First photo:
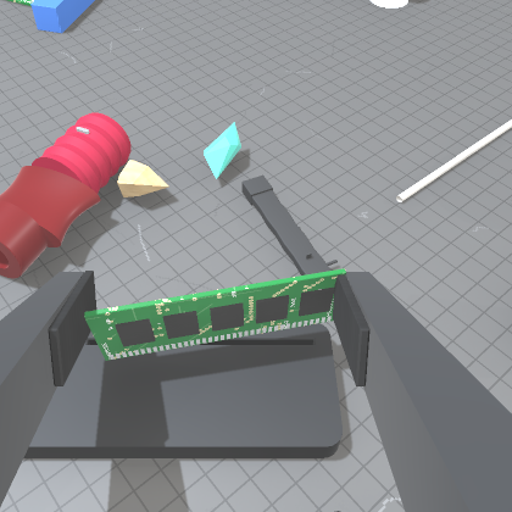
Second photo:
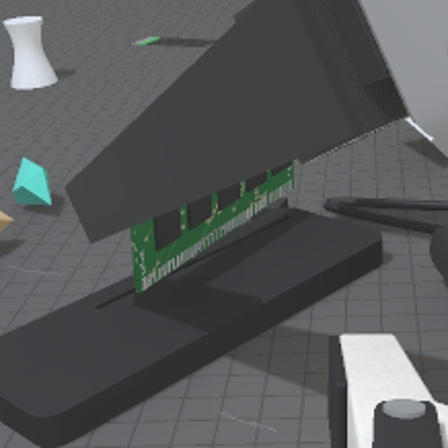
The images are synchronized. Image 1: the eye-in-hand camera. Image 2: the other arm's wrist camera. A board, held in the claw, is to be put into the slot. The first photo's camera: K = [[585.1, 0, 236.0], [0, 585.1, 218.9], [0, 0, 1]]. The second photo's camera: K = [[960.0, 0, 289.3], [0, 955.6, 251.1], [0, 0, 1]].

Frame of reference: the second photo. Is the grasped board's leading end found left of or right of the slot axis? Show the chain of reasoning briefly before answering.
Leading end at (222, 235), slot at (201, 257)
Gap along the axis ≈ 5.1 mm
Pushed straight in, it lands at (224, 250)
Its miss has a component of 23.2 px right
Scale that way ≈ 3.35 px/mm
Offset = 23.2 / 3.35 = 6.9 mm
Answer: right
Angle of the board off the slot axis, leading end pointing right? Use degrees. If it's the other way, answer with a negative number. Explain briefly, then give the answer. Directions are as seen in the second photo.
Leading end at (222, 235)
10 mm back along its center line: (221, 205)
If it were straight, that would be at (218, 204)
The difference has a component of 2.3 px right
At about 3.41 px/mm, that's 2.3 / 3.41 = 0.7 mm
Its tail end leans asin(0.7 / 10) = 4° that way, so its leading end points left
Answer: -4
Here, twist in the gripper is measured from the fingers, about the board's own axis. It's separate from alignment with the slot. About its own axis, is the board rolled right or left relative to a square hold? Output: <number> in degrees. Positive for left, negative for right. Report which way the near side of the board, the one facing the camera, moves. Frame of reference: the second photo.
-10
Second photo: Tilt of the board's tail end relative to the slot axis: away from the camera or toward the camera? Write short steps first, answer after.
If it were straight, the board would be seen about 67° from end-on
It's seen about 60° from end-on
Its tail end leans 67 - 60 = 7° toward the camera, so its leading end points away from the camera
Answer: toward
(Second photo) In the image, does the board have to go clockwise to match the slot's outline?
Yes.
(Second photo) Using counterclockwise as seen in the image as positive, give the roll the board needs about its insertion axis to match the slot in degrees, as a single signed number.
-10
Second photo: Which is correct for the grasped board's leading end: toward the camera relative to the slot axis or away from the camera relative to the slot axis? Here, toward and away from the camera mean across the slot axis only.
away
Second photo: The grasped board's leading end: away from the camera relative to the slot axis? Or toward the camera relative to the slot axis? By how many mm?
3.0 mm away
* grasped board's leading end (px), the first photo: (221, 338)
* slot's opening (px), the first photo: (200, 341)
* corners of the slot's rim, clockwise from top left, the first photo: (91, 338), (310, 338), (310, 343), (90, 343)
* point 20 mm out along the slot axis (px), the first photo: (197, 306)
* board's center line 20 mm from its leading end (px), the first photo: (219, 309)
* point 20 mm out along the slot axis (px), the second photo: (193, 195)
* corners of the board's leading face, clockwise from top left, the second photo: (139, 289), (287, 188), (291, 190), (144, 291)
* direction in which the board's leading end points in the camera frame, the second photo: [-0.01, 0.86, 0.51]
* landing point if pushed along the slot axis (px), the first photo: (221, 346)
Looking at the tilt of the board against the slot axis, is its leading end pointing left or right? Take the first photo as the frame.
right
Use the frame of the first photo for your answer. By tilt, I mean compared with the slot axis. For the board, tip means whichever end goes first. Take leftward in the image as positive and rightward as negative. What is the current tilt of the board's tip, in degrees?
-2°
